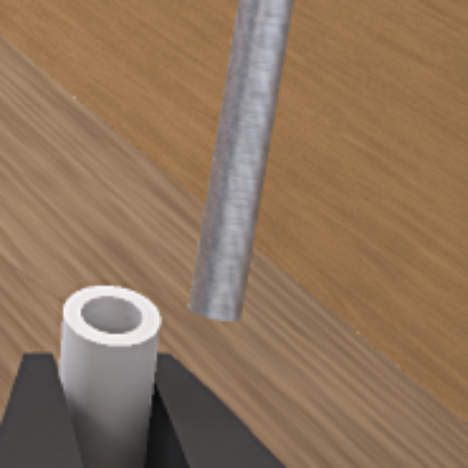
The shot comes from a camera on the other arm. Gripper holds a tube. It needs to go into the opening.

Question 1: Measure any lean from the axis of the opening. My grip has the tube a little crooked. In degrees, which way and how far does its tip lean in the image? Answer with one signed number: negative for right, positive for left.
3°
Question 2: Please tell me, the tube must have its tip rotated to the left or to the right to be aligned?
To the right.
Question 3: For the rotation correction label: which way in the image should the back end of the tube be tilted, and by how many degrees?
Left, 3°
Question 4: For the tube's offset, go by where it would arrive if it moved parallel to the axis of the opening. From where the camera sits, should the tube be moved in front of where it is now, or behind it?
behind
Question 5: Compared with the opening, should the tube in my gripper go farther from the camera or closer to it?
It should go farther from the camera.
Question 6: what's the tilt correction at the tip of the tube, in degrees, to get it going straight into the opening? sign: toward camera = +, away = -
-21°
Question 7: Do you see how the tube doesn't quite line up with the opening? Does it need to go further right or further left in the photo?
It needs to go further left.
